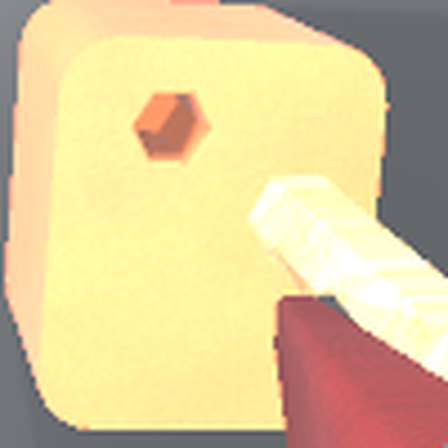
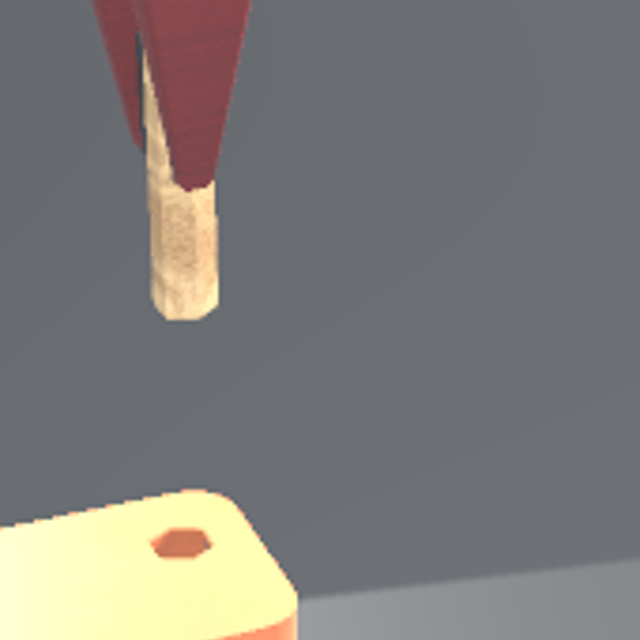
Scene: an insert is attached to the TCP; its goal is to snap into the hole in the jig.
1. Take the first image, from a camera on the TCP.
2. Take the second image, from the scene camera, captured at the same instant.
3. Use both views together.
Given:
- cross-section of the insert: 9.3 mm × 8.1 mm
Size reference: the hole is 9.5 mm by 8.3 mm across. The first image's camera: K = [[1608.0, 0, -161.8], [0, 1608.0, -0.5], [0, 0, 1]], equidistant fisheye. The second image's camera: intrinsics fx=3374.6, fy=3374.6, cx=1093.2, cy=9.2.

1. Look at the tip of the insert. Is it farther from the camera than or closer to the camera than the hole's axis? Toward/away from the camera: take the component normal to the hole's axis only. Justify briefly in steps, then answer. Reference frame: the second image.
The second image: tip at (186, 307), hole at (180, 542)
The first image: tip at (292, 214), hole at (173, 129)
Let g be the gap along the axis, d the offset away from the second image's camera, and s the offset to the right in the second image
s ≈ 1.0 mm
In the second image it looks 34.1 mm out along the axis: 0.85 g + 0.53 d = 34.1
In the first image it looks 13.9 mm out along the axis: 0.28 g - 0.89 d - 0.37 s = 13.9
Solving: g = 41.9 mm, d = -2.9 mm
Answer: Closer
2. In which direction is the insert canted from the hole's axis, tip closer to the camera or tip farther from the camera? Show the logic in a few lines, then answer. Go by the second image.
Tip at (186, 307)
10 mm back along its center line: (183, 248)
If it were straight, that would be at (185, 247)
The difference has a component of 1.5 px closer to the camera
At about 3.13 px/mm, that's 1.5 / 3.13 = 0.5 mm
Its back end leans asin(0.5 / 10) = 3° that way, so its tip points farther from the camera
Answer: Farther
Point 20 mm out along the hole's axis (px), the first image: (210, 164)
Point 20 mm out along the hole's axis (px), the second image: (180, 428)
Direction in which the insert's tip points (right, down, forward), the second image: [-0.08, 0.90, 0.43]
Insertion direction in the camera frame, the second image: [-0.10, 0.92, 0.38]
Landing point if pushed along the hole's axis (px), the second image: (187, 552)
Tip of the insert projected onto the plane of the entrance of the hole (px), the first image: (197, 129)
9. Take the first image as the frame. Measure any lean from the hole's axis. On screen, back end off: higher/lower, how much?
Lower, 2°
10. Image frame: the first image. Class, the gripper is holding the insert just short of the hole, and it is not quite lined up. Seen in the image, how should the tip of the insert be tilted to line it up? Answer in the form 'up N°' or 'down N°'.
down 2°
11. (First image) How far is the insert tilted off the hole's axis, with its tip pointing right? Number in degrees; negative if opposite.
-2
